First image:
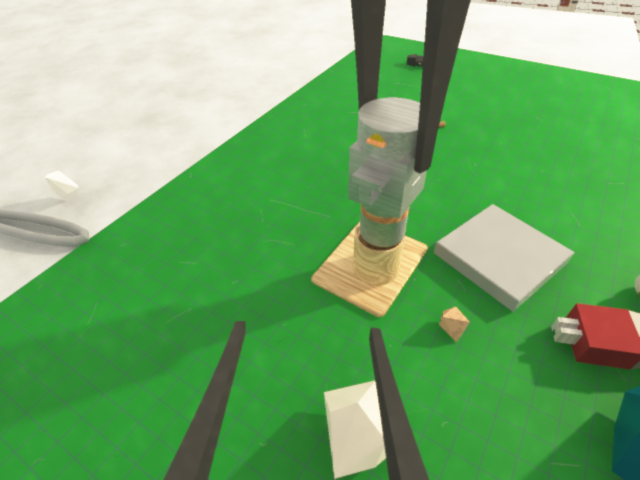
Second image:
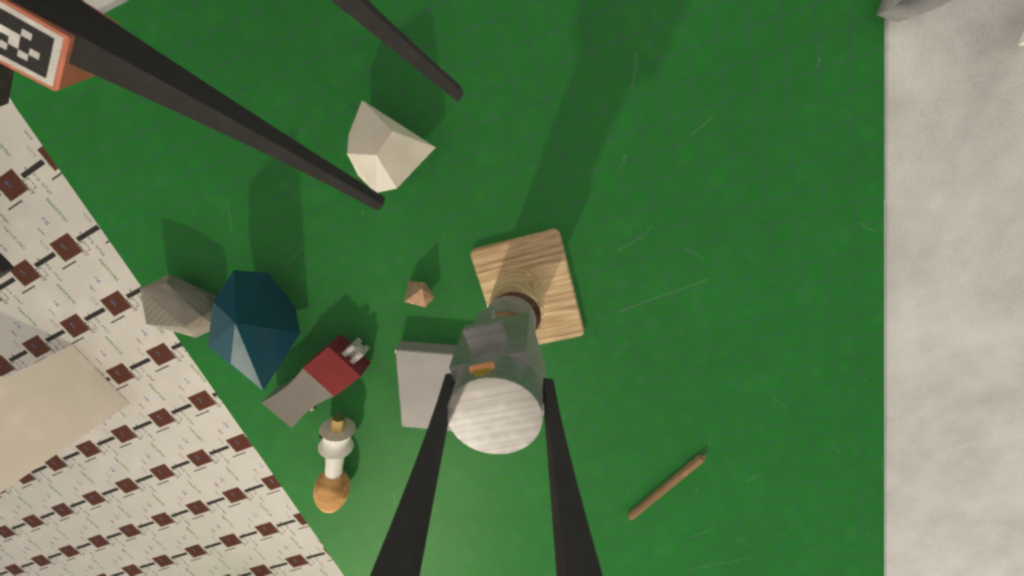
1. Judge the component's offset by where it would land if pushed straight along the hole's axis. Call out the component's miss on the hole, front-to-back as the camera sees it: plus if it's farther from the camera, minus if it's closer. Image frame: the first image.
-1.6 mm

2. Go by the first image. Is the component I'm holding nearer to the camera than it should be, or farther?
It's nearer than it should be.

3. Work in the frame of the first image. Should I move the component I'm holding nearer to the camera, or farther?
I should move it farther.

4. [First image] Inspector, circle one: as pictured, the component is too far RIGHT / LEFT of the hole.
Right

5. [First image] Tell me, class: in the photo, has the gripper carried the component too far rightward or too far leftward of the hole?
It has carried it too far rightward.

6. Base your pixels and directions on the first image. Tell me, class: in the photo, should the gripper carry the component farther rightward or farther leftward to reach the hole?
It should carry it farther leftward.
